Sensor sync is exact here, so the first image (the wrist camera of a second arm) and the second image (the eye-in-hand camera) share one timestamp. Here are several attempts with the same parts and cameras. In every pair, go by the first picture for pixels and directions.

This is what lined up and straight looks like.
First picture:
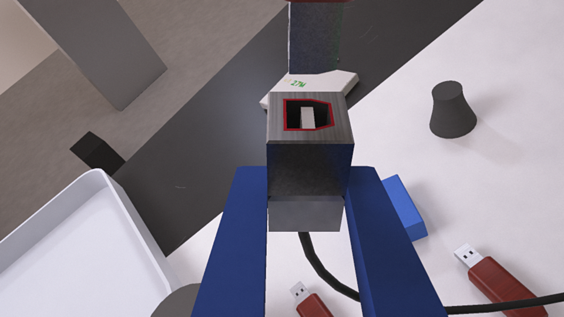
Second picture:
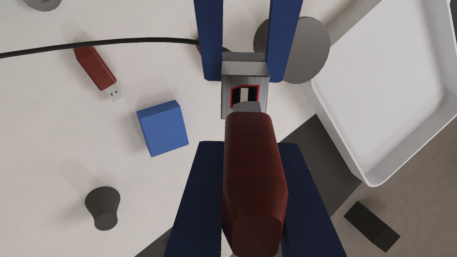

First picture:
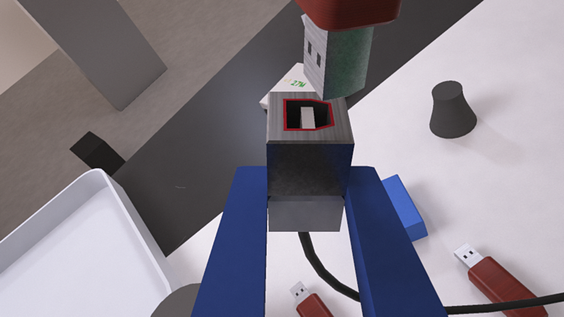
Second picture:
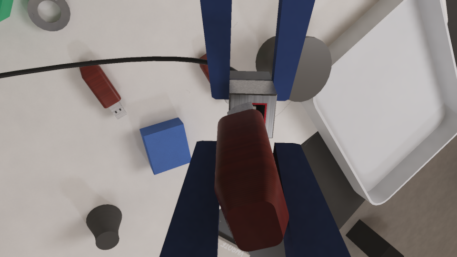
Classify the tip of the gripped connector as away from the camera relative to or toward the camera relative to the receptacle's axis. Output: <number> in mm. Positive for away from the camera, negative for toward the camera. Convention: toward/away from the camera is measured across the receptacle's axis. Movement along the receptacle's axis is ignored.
-3
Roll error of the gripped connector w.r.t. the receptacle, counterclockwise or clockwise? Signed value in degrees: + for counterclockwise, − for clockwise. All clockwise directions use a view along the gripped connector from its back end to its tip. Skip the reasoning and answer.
18
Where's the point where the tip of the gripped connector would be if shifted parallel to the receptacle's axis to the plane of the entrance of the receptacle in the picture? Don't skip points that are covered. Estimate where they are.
x=329, y=127
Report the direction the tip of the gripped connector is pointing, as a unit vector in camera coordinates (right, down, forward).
[0.01, 0.72, 0.69]
